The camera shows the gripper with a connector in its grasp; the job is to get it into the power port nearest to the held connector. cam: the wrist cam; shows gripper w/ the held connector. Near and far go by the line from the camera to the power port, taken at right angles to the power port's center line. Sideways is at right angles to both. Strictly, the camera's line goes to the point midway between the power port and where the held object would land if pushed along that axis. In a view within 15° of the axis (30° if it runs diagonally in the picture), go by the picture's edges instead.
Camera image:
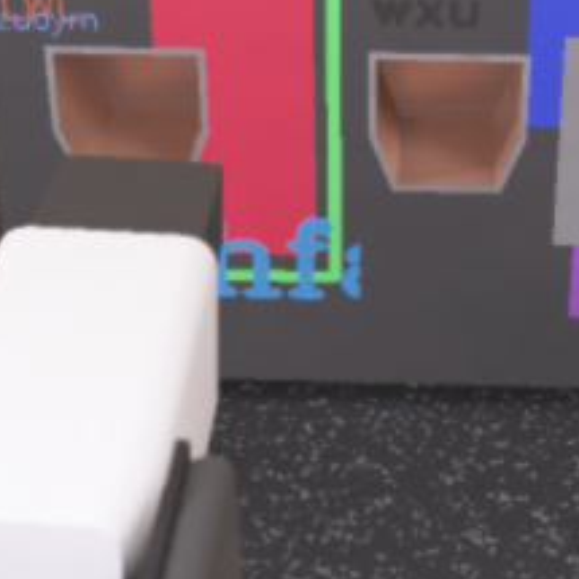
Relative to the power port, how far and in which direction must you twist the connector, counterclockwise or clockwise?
Twist it 2° counterclockwise.
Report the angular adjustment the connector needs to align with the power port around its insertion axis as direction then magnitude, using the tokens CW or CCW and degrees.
CCW 2
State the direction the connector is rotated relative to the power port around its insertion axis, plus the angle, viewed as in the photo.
clockwise, 2°
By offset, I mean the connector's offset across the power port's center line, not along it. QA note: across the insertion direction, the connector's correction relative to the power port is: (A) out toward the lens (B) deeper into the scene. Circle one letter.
B
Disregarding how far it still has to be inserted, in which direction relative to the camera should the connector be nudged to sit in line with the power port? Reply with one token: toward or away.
away
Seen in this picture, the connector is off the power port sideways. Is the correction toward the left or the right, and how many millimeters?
Toward the left, 5 mm
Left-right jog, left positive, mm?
5 mm
